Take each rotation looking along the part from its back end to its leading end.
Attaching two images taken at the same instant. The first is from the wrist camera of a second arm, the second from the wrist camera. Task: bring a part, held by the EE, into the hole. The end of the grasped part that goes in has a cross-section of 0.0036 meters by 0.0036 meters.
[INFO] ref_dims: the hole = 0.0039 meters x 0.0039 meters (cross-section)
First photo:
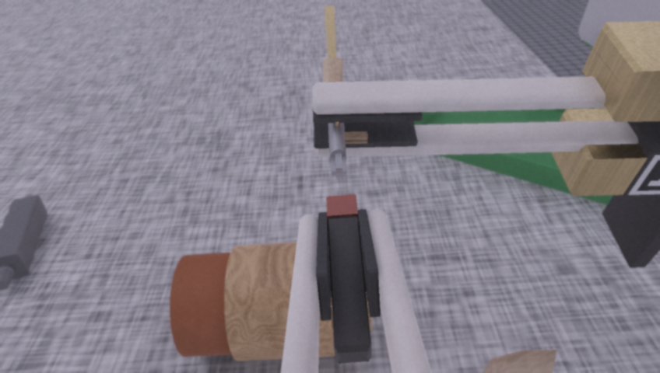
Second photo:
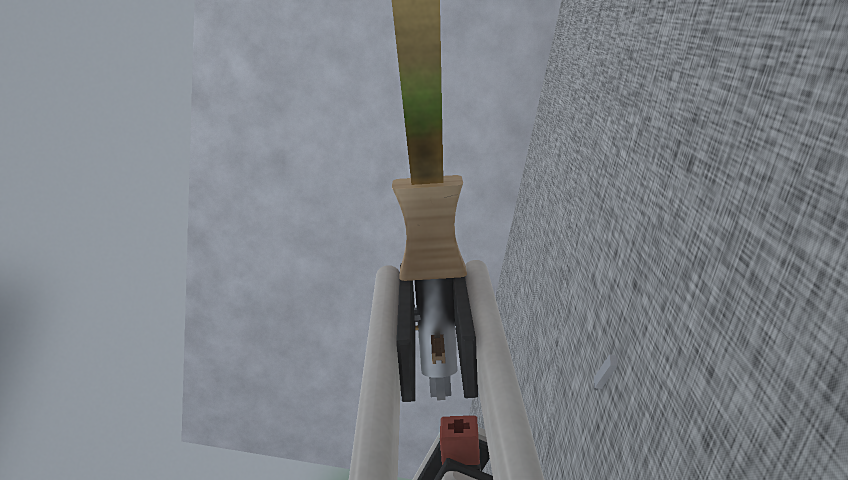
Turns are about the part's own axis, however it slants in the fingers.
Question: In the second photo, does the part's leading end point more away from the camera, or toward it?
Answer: away

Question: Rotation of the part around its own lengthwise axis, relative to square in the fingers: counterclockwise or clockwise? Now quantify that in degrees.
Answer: 0 degrees
